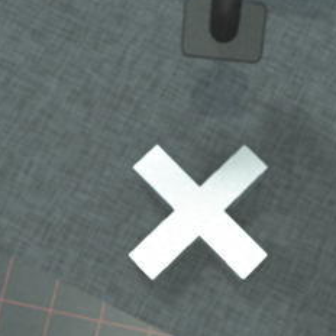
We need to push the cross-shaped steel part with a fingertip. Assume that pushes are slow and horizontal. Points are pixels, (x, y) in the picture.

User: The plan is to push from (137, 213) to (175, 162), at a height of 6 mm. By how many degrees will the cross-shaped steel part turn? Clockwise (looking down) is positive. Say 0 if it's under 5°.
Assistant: 37
